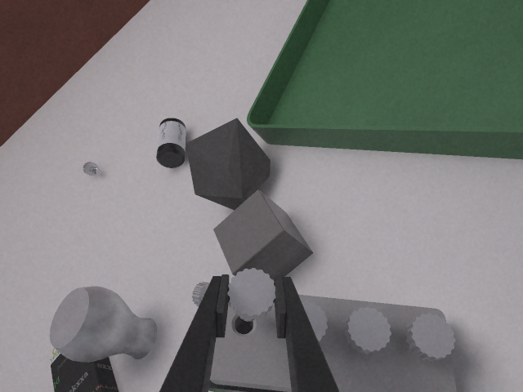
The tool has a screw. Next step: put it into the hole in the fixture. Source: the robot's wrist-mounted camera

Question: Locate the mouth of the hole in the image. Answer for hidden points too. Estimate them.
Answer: (243, 323)
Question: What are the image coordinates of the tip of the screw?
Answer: (248, 313)
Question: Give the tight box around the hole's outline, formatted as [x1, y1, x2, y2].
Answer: [234, 314, 253, 333]
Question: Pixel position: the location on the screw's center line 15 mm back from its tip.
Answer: (250, 301)
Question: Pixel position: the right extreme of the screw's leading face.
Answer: (257, 313)
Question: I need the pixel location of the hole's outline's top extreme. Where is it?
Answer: (244, 314)
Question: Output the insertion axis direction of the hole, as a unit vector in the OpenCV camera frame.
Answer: [-0.03, 0.52, 0.86]
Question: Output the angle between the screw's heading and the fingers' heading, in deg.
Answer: 49°
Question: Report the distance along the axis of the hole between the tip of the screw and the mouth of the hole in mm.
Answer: Can't tell exactly from nearly end-on: about 3 to 18 mm. A look from the side would help.
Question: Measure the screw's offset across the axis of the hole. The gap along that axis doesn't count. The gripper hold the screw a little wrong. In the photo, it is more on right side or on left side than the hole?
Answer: Right side
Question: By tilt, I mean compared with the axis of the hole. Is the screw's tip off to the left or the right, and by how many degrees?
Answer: The left, 2°
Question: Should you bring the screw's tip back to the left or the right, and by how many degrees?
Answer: The right, 2°
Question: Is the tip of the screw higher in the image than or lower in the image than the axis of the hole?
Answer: Higher
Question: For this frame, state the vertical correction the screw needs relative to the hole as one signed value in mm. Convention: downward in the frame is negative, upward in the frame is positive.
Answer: -2 mm
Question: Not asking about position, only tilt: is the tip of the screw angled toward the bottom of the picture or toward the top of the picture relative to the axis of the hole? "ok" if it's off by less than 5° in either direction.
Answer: ok
